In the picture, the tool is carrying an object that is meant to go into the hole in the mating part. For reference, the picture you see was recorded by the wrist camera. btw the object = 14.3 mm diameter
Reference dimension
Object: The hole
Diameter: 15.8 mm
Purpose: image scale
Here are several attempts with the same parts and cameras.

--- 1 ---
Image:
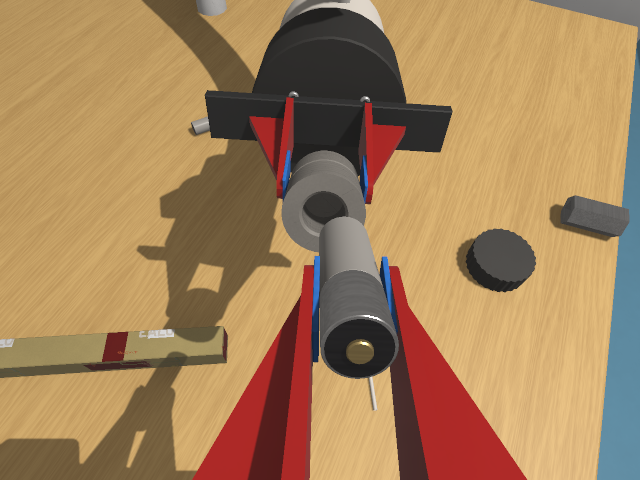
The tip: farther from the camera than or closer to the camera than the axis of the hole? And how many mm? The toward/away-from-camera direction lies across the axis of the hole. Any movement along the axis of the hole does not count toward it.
Closer, 3.5 mm
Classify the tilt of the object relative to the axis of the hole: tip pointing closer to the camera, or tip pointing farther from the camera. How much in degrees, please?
Farther, 1°
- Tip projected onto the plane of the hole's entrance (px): [340, 205]
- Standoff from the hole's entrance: 29.6 mm

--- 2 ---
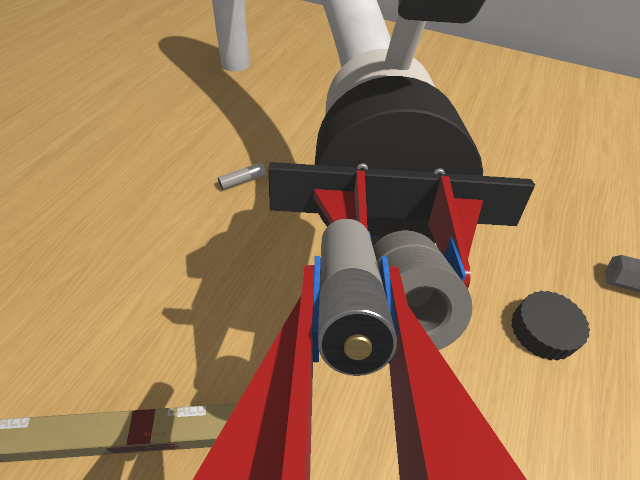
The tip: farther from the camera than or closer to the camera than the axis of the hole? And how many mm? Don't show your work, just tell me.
Closer, 31.0 mm
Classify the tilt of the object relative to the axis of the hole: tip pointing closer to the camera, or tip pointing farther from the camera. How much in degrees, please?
Closer, 3°
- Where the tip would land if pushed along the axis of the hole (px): [345, 239]
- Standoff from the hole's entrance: 2.2 mm

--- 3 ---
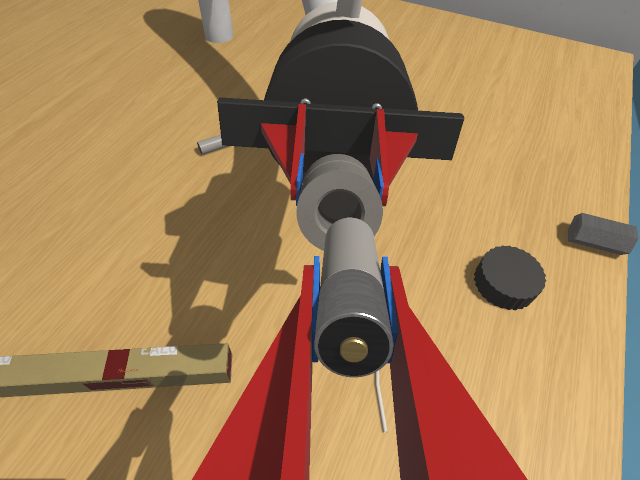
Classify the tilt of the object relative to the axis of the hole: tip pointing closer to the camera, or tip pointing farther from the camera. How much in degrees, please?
Closer, 2°
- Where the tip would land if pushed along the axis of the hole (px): [345, 213]
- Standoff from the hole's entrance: 26.9 mm

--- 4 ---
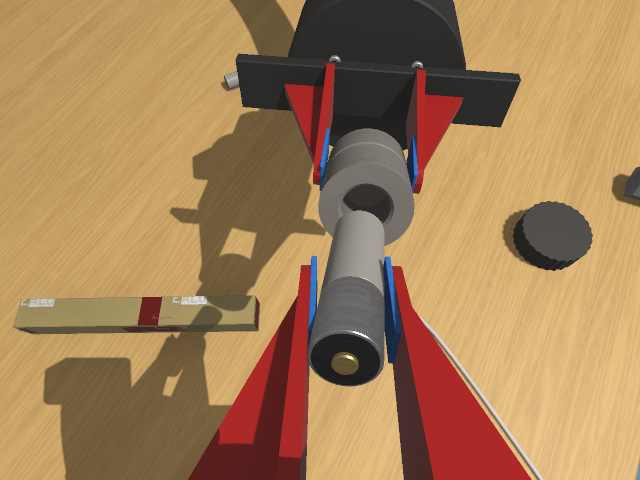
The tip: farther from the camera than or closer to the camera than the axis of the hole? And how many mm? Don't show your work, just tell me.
Closer, 0.1 mm
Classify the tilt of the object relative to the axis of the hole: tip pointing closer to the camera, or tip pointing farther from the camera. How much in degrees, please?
Farther, 2°
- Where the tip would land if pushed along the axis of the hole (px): [360, 209]
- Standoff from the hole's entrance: 14.8 mm

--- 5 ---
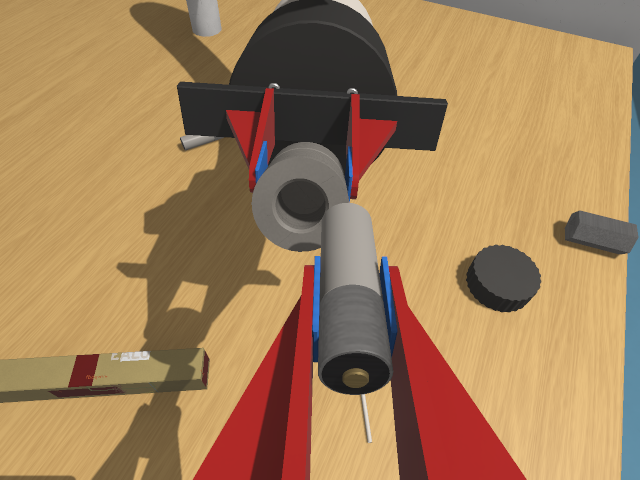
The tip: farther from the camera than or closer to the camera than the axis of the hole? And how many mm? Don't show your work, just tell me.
Farther, 1.0 mm
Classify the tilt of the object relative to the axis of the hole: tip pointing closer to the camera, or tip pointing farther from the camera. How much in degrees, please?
Closer, 17°
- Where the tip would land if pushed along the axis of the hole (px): [344, 211]
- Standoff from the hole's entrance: 12.1 mm

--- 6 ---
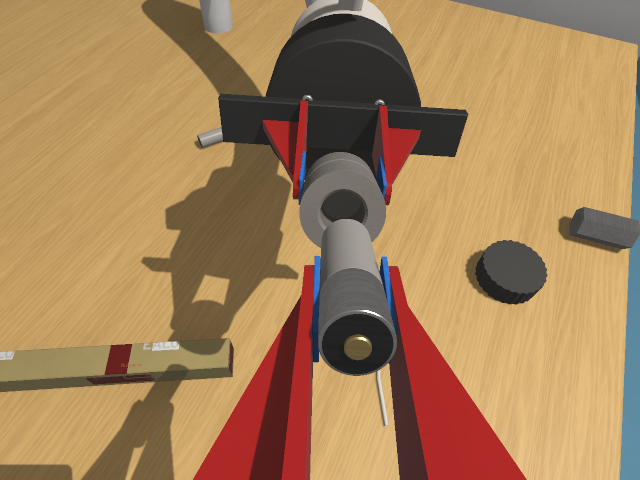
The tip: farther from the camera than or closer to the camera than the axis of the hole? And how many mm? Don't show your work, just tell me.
0.0 mm
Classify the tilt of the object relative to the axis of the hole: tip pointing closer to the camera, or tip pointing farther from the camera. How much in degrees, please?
0°
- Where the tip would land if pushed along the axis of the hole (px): [342, 213]
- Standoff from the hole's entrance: 26.0 mm

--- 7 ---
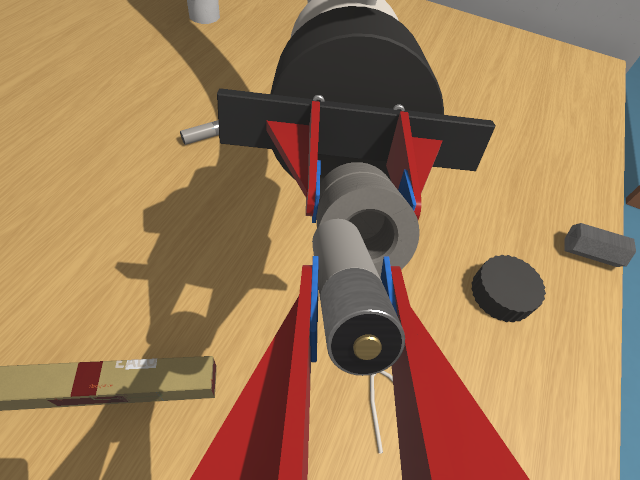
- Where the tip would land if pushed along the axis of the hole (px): [335, 238]
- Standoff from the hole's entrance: 2.7 mm

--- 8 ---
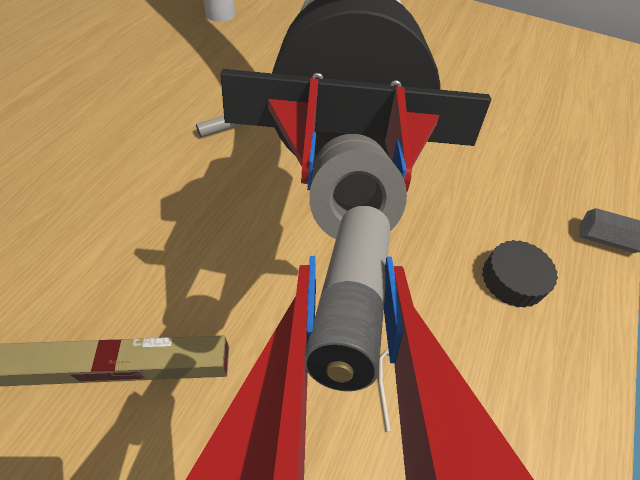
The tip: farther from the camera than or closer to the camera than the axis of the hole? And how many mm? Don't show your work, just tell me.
Farther, 4.5 mm
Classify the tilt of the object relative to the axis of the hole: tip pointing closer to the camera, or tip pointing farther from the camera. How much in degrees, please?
Closer, 10°
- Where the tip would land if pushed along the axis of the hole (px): [361, 212]
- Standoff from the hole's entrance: 13.8 mm
